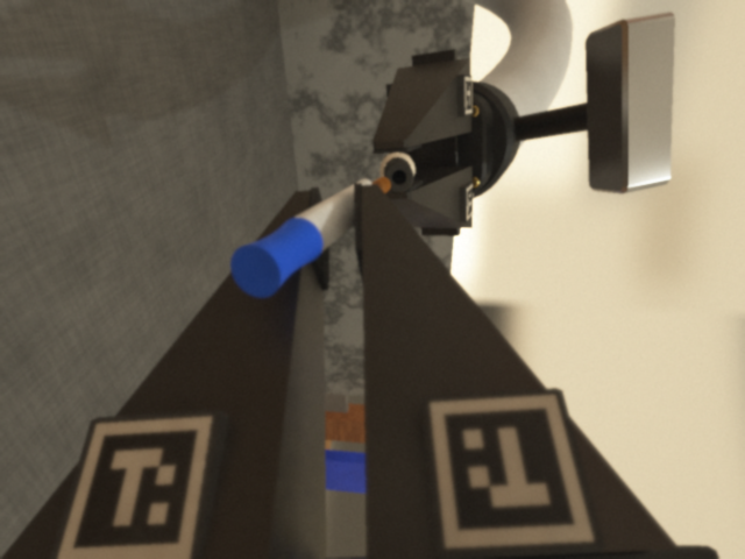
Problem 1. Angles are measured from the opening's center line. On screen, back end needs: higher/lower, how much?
Higher, 2°
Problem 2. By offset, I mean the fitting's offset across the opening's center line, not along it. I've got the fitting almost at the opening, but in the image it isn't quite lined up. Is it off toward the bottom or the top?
top
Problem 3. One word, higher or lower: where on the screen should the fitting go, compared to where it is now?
lower
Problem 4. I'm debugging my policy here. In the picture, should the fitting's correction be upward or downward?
Downward
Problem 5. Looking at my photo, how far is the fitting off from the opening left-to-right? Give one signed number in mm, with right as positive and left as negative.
-5.3 mm
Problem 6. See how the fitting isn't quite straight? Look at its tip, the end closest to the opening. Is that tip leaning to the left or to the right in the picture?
Right
